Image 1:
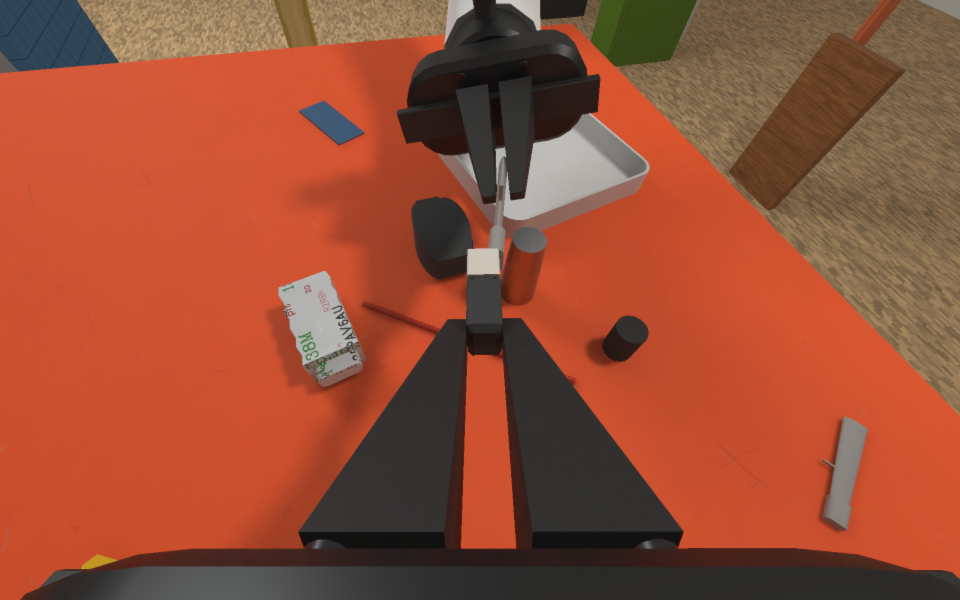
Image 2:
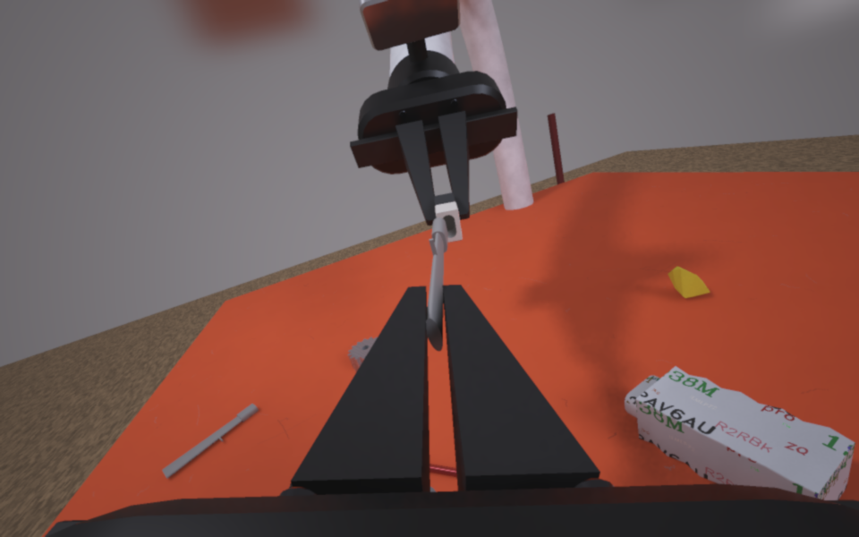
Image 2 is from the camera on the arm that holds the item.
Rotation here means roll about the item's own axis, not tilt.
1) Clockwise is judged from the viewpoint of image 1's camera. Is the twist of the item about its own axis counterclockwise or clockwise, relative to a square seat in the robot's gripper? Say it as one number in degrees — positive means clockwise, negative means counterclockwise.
+11
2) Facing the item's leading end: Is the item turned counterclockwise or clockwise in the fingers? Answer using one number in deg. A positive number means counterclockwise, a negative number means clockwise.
-11
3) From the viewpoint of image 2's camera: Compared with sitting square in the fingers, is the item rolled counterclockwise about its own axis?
yes
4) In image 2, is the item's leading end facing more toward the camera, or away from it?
away
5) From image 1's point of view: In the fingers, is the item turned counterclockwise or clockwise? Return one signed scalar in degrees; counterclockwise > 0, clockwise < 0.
-11
